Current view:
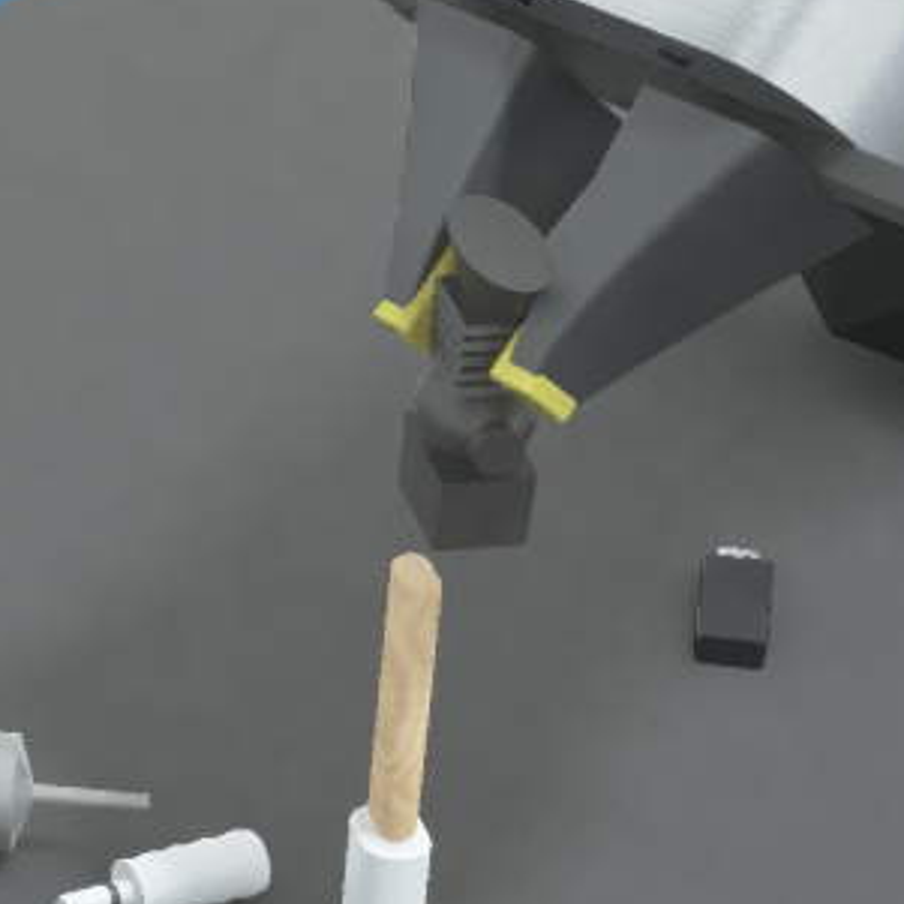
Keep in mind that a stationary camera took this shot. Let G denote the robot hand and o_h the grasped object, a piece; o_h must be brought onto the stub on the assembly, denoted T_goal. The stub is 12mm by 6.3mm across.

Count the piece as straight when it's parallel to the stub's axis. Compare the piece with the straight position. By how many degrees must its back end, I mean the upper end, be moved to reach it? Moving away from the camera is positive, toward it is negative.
+6°

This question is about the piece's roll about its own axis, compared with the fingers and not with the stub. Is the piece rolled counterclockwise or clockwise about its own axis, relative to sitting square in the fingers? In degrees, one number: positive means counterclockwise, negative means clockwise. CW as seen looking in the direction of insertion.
-22

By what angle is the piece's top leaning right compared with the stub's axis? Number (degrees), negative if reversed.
2

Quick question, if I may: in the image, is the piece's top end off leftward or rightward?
It is off 2° rightward.

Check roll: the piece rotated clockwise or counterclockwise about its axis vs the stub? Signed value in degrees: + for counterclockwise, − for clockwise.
2

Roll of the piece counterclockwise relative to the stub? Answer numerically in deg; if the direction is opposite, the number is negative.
2

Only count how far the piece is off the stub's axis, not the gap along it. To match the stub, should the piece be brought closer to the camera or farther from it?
Farther
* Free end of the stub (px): (417,566)
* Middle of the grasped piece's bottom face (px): (461,511)
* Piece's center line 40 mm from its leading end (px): (493,286)
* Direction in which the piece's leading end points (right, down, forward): [0.00, 0.80, 0.60]
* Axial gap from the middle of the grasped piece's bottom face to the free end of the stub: 0.0110 m
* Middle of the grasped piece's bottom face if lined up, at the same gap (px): (424,503)
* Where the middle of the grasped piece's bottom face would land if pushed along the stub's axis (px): (454,575)
